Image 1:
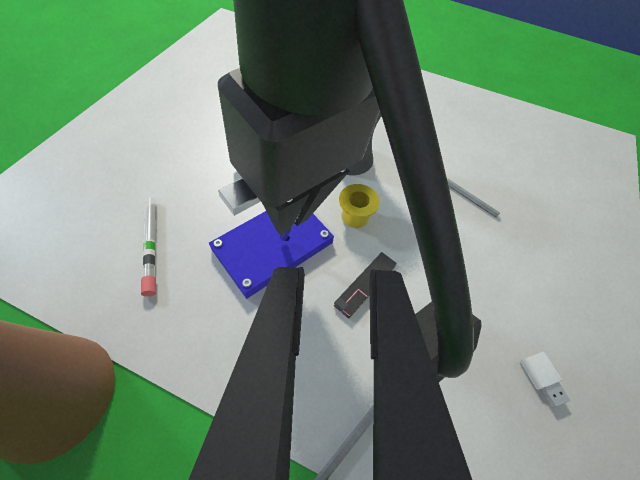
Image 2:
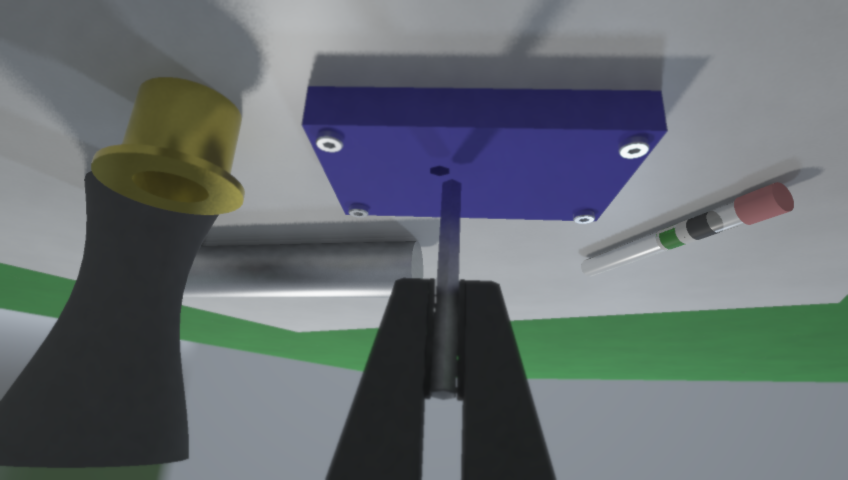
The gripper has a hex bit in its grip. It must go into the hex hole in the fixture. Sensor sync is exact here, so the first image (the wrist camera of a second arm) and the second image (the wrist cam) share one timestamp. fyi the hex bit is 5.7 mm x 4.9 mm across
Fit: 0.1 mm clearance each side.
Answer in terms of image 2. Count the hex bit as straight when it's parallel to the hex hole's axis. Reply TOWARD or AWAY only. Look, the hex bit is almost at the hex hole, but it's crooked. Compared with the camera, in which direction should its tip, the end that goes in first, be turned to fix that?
TOWARD
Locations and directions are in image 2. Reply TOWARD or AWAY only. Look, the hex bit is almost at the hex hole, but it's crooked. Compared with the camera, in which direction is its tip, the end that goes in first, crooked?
AWAY
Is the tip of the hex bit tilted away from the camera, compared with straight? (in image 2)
Yes
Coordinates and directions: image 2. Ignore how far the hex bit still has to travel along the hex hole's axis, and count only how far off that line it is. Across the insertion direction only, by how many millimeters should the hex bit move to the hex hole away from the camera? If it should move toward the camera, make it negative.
+0.8 mm
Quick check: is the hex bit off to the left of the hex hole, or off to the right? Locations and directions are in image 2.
It's off to the right.
